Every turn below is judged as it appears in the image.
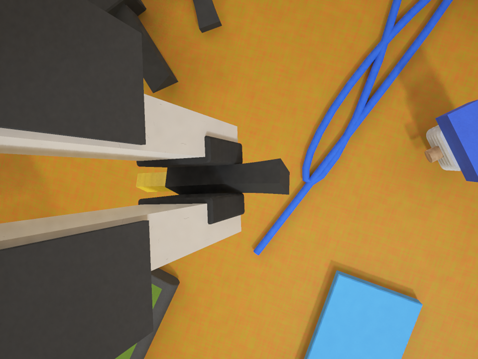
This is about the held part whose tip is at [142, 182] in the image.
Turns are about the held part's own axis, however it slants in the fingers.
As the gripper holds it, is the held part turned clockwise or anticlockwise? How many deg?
18° clockwise
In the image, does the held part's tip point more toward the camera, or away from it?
Away
